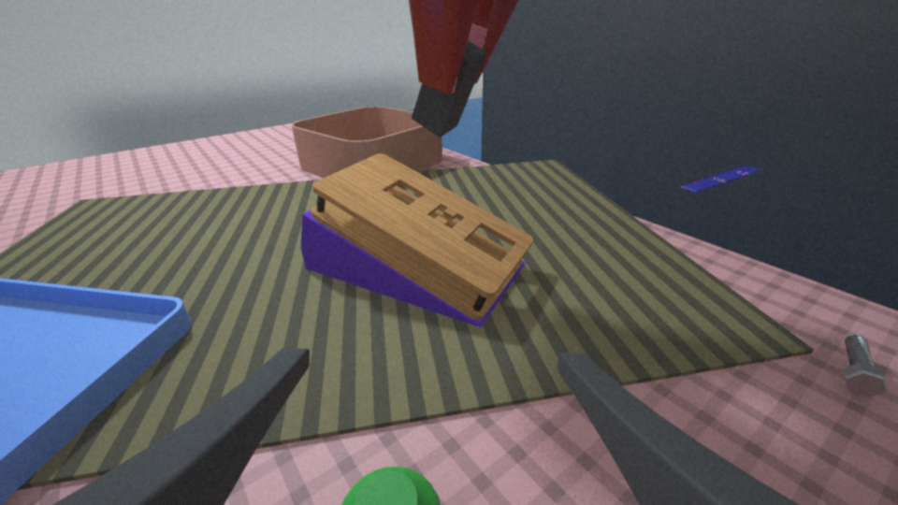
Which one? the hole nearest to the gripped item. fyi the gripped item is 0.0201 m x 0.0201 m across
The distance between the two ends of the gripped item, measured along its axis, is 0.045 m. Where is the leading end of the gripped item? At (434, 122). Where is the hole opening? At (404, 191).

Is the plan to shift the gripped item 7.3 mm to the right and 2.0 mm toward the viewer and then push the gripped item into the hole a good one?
Not yet. That move goes the wrong way. Tilt the gripped item's tail end 4 degrees to the left and 9 degrees away from the viewer, pivoting on its leading end. Shift the gripped item 7.3 mm to the left and 2.0 mm toward the viewer. Then slide it straight in.
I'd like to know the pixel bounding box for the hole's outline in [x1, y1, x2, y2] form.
[382, 179, 425, 205]
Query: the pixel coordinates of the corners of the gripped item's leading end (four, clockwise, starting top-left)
(410, 118), (430, 107), (457, 126), (439, 138)
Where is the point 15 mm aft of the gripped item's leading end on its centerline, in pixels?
(443, 99)
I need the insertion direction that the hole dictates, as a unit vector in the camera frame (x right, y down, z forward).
[-0.27, 0.73, 0.63]
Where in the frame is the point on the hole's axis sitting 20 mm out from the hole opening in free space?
(411, 164)
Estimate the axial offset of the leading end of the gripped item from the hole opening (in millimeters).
48.9 mm
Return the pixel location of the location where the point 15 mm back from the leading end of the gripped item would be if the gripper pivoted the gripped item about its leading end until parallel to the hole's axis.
(441, 96)
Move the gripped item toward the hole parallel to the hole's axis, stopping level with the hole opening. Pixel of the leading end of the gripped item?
(415, 193)
